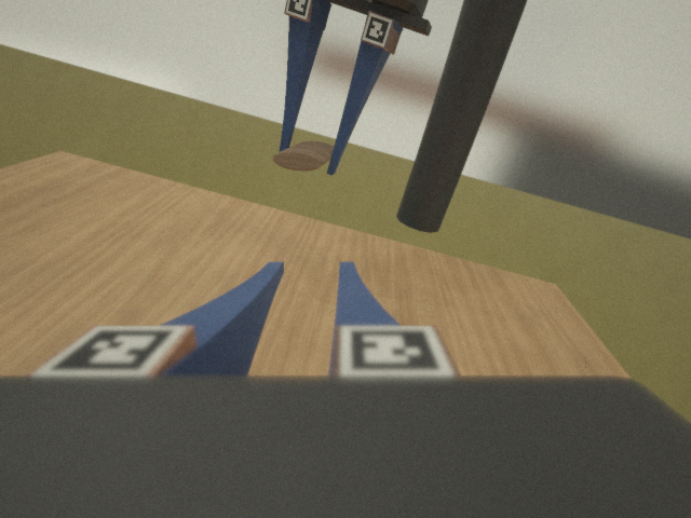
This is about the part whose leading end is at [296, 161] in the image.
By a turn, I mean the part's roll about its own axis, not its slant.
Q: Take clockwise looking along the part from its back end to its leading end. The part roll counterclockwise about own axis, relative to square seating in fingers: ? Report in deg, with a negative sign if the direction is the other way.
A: -14.1
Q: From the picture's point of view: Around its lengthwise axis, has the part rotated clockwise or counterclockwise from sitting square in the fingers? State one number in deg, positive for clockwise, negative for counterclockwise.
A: -14.1
